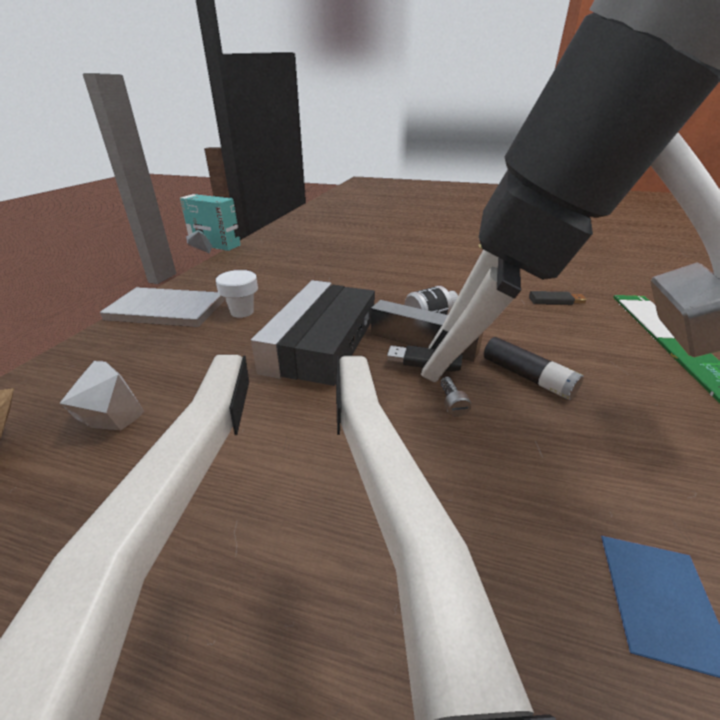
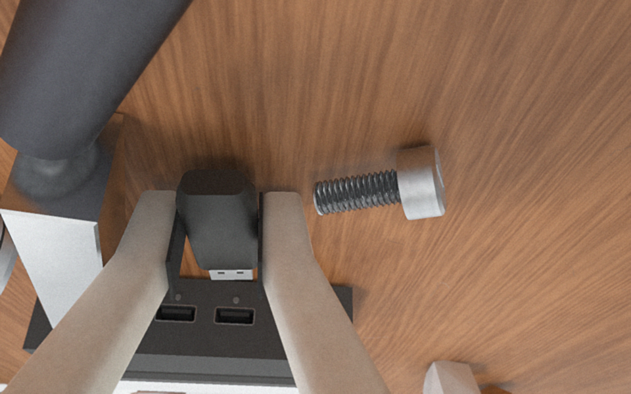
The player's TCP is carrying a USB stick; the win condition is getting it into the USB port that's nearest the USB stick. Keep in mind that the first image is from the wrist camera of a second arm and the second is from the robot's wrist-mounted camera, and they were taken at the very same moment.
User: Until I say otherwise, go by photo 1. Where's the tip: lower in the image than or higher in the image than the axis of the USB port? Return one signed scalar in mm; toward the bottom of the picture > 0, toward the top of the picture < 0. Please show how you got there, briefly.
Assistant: Tip at (388, 352), USB port at (352, 341)
Gap along the axis ≈ 28.5 mm
Pushed straight in, it lands at (352, 346)
Its miss has a component of 5.0 px toward the bottom of the picture
Scale that way ≈ 1.33 px/mm
Offset = 5.0 / 1.33 = 3.8 mm
Answer: 3.8

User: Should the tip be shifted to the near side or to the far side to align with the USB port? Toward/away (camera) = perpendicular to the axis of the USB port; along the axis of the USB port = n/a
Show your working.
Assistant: Photo 1: tip at (388, 352), USB port at (352, 341)
Photo 2: tip at (232, 272), USB port at (234, 315)
Let g be the gap along the axis, d the offset away from photo 1's camera, and s the offset downward in photo 1
s ≈ 3.7 mm
In photo 1 it looks 28.1 mm out along the axis: 0.96 g + 0.27 d = 28.1
In photo 2 it looks 1.2 mm across the axis (right is positive): -0.69 d + 0.72 s = 1.2
Solving: g = 28.7 mm, d = 2.1 mm
Answer: near side

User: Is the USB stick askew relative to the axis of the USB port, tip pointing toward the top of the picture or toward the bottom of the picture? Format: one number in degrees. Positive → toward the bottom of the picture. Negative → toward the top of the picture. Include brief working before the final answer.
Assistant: Tip at (388, 352)
50 mm back along its center line: (458, 362)
If it were straight, that would be at (457, 364)
The difference has a component of 1.7 px toward the top of the picture
At about 1.41 px/mm, that's 1.7 / 1.41 = 1.2 mm
Its back end leans asin(1.2 / 50) = 1° that way, so its tip points toward the bottom of the picture
Answer: 1
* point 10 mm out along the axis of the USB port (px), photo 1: (364, 343)
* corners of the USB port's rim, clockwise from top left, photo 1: (354, 334), (354, 340), (349, 349), (349, 343)
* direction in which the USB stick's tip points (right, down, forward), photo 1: [-0.97, -0.14, 0.22]
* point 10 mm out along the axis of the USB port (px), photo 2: (233, 306)
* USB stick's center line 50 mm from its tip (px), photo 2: (214, 187)
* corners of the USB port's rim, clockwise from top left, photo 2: (216, 307), (254, 309), (253, 324), (214, 322)
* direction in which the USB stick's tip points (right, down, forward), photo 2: [-0.06, 0.48, 0.87]
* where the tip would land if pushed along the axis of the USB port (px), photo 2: (236, 303)

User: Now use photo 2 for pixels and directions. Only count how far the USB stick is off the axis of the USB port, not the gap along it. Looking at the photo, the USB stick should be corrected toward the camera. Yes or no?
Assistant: Yes

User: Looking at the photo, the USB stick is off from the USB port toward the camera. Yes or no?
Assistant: No
